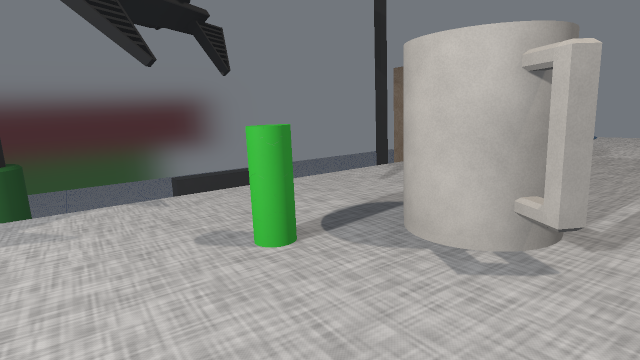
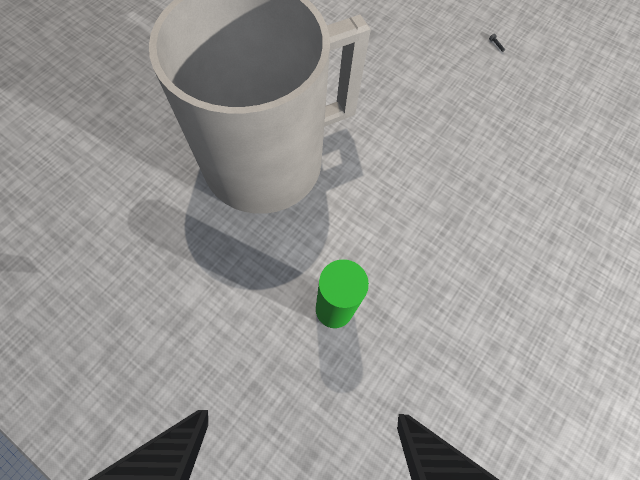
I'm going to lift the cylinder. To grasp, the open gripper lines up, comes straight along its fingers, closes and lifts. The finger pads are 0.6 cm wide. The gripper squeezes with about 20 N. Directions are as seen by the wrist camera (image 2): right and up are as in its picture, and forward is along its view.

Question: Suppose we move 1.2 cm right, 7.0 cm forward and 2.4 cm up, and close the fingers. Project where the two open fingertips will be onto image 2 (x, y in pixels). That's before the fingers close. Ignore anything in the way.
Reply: [269, 311] and [394, 314]

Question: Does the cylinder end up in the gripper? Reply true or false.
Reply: false
